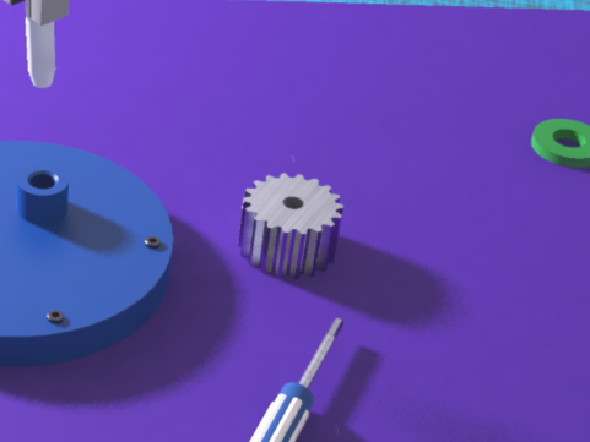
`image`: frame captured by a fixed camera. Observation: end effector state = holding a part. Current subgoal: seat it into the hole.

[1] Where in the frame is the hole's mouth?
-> (42, 179)
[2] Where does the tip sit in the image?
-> (42, 82)
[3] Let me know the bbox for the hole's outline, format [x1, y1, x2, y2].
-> [29, 171, 55, 187]
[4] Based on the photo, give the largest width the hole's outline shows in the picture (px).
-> 26
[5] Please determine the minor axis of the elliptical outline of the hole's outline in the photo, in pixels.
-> 16
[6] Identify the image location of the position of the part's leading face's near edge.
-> (42, 88)
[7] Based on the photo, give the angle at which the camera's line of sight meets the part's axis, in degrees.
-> 54.7
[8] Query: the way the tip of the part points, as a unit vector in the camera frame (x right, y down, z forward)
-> [0.03, 0.75, 0.66]
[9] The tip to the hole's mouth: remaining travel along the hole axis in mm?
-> 43.3 mm
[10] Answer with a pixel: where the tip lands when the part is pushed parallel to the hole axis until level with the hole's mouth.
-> (40, 181)
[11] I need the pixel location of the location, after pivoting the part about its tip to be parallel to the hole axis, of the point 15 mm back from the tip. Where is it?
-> (43, 46)
